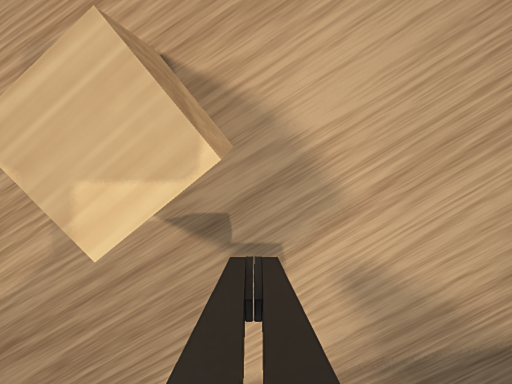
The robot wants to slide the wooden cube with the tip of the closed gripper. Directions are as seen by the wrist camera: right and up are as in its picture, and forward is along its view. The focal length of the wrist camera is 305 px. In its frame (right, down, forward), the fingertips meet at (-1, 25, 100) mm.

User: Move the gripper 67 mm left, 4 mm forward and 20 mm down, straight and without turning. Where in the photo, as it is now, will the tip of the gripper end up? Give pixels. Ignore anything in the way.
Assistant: (57, 320)

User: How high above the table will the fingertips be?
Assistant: 45 mm

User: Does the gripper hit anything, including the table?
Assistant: No.

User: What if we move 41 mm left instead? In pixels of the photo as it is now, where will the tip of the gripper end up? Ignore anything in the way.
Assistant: (127, 266)

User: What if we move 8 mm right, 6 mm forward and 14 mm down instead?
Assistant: (277, 302)

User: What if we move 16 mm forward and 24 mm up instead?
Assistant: (254, 192)

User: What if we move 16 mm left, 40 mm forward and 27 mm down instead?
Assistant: (218, 303)
